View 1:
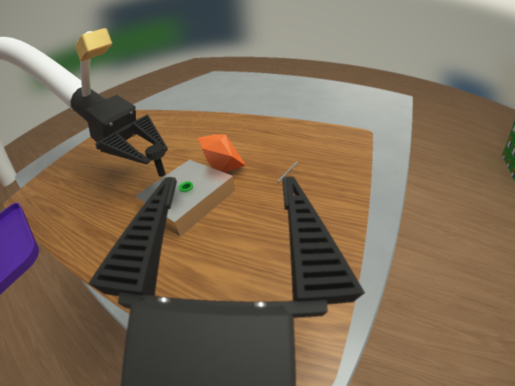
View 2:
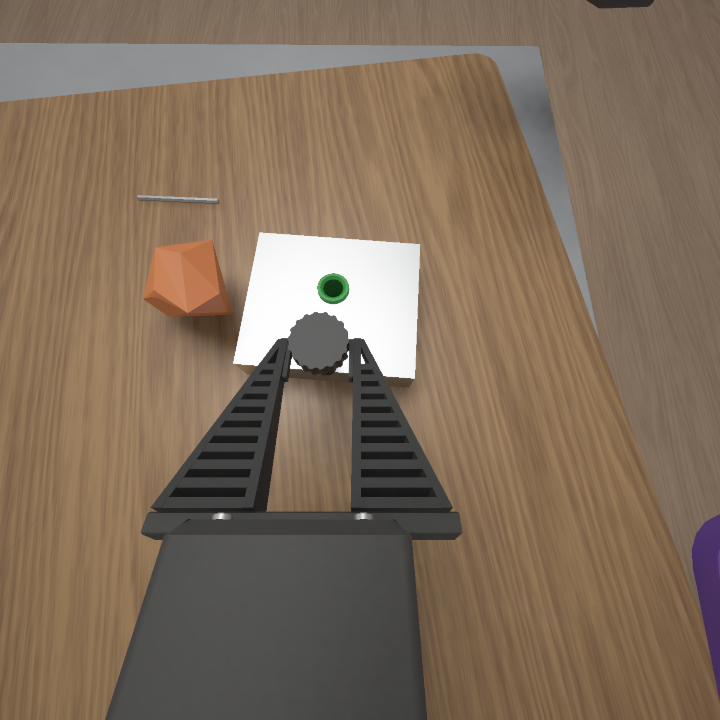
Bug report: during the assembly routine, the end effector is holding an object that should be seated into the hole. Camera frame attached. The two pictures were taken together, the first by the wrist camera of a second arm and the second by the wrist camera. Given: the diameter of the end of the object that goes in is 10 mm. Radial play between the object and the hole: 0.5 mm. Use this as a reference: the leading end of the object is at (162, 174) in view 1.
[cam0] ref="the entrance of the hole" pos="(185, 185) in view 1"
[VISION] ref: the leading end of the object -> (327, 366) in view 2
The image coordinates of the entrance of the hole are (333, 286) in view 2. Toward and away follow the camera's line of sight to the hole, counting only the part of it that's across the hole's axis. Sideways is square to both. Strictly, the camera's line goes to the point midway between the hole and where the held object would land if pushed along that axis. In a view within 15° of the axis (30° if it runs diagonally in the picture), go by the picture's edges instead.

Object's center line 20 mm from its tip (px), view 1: (157, 161)
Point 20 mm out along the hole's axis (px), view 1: (181, 171)
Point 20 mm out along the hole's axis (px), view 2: (329, 266)
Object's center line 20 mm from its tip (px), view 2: (323, 353)
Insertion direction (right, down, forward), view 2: [0.00, 0.29, 0.96]
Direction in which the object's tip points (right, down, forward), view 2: [0.00, 0.29, 0.96]
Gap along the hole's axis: 1.2 mm
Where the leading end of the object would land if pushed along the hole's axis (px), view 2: (327, 366)
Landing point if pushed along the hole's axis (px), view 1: (162, 175)
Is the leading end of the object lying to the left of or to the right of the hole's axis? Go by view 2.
Left
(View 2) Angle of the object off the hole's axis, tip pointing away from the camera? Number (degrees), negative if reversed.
0
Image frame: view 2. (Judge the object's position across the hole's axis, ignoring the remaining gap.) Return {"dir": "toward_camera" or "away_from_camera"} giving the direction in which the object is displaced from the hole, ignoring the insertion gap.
{"dir": "toward_camera"}
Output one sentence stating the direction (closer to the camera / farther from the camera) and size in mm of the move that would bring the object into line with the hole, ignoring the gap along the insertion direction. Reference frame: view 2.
Move it 43.1 mm farther from the camera.
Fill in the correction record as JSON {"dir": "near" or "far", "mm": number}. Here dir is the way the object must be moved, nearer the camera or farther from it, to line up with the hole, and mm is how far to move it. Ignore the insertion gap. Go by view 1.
{"dir": "near", "mm": 37.7}
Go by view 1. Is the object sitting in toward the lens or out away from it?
out
